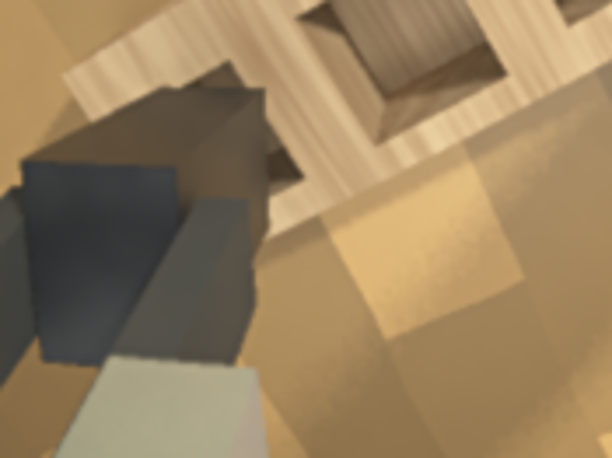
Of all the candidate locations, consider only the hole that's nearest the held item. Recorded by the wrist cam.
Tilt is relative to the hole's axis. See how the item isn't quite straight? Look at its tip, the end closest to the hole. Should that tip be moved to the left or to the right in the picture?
Right
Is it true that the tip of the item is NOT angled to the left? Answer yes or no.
no
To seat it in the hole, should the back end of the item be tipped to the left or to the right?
left
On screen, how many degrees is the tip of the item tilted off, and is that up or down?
10.0°, down
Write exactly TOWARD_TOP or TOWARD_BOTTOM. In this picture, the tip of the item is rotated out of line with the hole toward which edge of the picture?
TOWARD_BOTTOM
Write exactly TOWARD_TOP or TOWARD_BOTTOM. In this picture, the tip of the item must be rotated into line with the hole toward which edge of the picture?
TOWARD_TOP
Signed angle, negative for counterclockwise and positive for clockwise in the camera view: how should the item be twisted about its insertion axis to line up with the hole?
-29.7°
